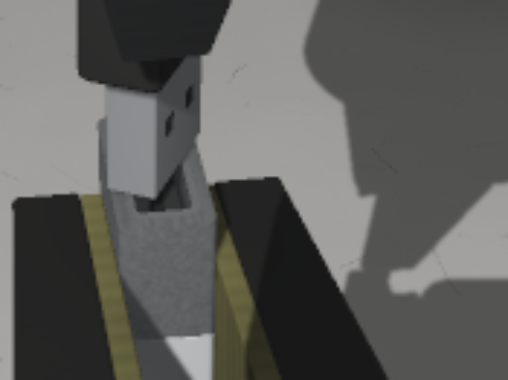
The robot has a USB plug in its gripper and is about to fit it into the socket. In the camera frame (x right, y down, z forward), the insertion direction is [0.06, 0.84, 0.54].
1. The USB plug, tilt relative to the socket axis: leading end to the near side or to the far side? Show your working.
If it were straight, the USB plug would be seen about 53° from end-on
It's seen about 58° from end-on
Its rear end leans 58 - 53 = 5° to the far side, so its leading end points to the near side
Final answer: Near side
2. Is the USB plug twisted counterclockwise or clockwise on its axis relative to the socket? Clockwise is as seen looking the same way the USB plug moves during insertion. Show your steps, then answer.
Across its leading end, its midline runs from [130, 156] to [178, 166]
Matched to the socket, that would run from [129, 162] to [180, 159]
So it's rolled about 28° clockwise
Final answer: Clockwise
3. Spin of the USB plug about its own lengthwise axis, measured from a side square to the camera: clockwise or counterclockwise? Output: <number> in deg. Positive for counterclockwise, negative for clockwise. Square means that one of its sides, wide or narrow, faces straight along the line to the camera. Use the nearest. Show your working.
Across its leading end, its midline runs from [130, 156] to [178, 166]
Square to the camera, that would run from [129, 160] to [180, 161]
So it's rolled about 20° clockwise
Final answer: -20
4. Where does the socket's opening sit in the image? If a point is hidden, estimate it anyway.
[154, 167]
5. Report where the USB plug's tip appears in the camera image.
[154, 161]
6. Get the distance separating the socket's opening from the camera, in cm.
14.4 cm
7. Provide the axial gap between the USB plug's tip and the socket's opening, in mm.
0.7 mm
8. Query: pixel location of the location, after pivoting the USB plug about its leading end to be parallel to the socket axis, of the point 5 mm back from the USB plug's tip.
[154, 115]
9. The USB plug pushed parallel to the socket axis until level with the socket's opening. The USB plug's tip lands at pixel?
[154, 167]
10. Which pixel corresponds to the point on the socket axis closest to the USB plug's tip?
[154, 160]
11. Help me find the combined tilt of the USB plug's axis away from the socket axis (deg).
6°
